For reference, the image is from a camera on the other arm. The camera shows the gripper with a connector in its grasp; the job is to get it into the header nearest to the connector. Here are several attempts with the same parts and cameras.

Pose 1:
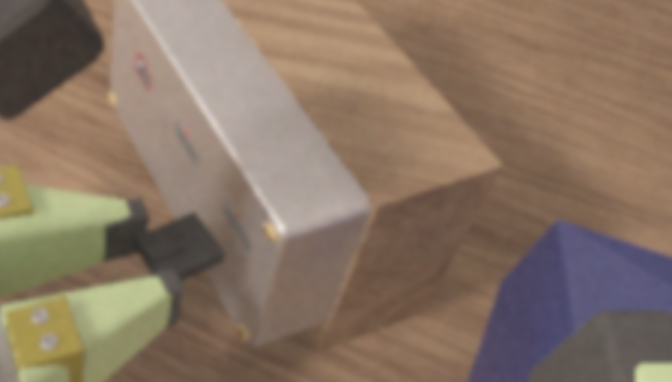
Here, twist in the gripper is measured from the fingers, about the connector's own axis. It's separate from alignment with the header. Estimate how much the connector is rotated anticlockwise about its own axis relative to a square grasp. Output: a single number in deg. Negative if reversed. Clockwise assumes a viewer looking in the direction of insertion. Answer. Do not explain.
0
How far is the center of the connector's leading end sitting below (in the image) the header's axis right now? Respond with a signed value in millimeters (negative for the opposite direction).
0.1
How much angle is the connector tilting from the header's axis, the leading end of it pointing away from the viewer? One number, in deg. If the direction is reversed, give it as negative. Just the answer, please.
3
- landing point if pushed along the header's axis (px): [236, 227]

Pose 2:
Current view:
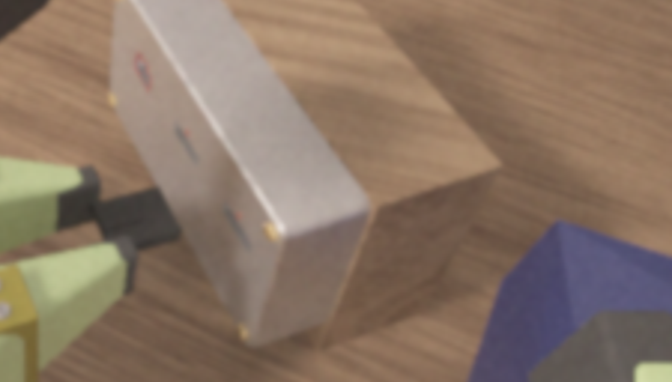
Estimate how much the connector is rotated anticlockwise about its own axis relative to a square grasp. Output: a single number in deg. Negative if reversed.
0
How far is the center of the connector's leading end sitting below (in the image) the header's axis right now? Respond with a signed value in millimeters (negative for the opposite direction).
-10.5
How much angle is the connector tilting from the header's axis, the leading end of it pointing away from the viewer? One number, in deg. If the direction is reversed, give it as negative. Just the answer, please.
-1
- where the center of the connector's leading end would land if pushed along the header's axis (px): [233, 192]

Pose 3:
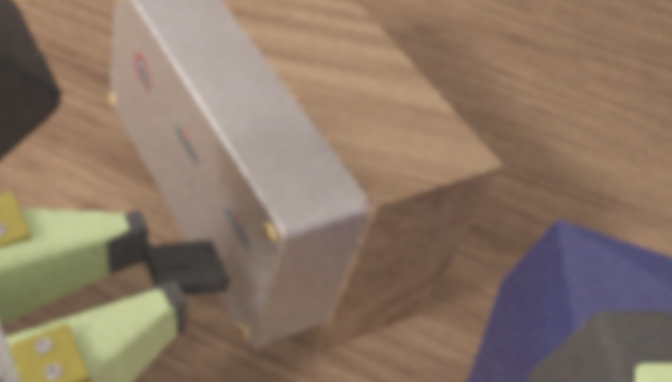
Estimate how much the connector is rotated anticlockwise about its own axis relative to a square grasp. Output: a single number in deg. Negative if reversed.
10
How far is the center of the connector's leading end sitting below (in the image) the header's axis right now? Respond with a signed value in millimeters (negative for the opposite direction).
9.4
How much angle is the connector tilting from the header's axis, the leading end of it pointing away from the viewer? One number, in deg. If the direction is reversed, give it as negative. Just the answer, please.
0
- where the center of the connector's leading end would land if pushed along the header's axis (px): [246, 256]

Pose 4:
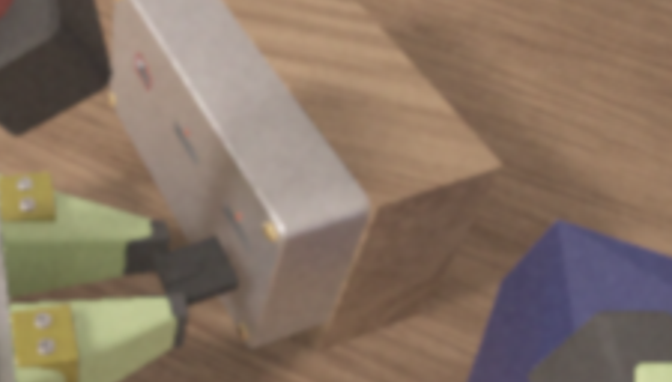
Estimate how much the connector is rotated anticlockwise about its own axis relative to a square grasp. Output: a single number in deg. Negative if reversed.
-1
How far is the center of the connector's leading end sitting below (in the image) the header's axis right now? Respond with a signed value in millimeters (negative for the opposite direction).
9.3
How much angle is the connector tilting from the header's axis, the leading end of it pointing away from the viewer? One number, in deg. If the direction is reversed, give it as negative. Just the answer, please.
-7
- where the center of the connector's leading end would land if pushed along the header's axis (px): [242, 256]

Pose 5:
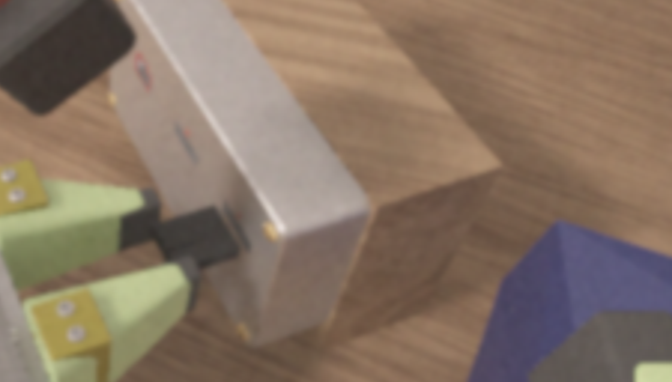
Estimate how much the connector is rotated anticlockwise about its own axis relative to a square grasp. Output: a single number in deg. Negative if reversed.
0
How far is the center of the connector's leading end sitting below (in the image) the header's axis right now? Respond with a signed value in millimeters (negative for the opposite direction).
0.0
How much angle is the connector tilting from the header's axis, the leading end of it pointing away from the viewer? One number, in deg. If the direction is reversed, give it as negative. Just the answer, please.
0
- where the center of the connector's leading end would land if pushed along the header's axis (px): [236, 227]

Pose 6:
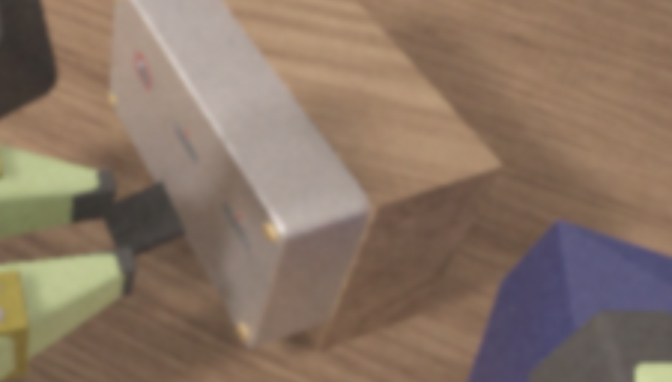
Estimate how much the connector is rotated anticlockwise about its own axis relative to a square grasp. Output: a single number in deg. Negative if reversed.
-3
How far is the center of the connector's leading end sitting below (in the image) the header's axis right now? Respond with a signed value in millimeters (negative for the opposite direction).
-11.8
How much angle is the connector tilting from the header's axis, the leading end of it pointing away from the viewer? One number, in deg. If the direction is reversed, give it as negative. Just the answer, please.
-18
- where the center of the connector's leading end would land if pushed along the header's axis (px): [223, 191]

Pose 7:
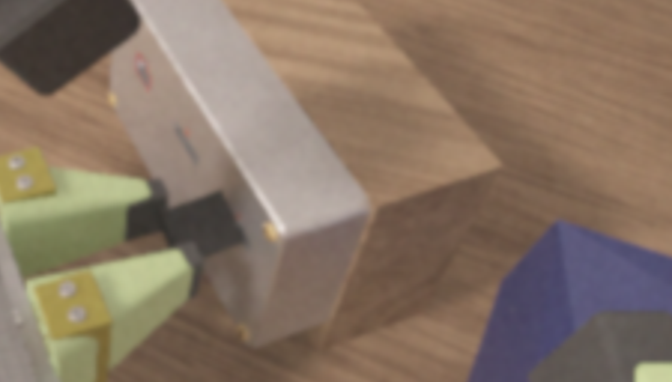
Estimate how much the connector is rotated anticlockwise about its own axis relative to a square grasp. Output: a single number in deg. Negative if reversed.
-30
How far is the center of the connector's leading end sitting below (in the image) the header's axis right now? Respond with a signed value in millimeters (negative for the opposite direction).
-3.7
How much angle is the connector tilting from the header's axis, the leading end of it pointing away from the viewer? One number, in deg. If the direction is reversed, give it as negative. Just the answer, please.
2
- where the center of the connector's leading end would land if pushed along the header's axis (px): [232, 216]

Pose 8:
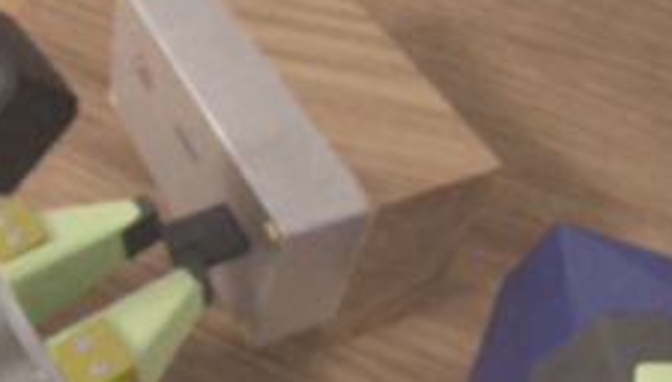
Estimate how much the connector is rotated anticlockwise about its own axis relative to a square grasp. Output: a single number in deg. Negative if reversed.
1
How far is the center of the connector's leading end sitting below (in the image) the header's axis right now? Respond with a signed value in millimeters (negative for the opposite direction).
0.1
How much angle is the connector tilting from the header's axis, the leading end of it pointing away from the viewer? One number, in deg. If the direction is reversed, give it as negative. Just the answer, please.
-10
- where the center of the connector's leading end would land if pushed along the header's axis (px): [236, 227]
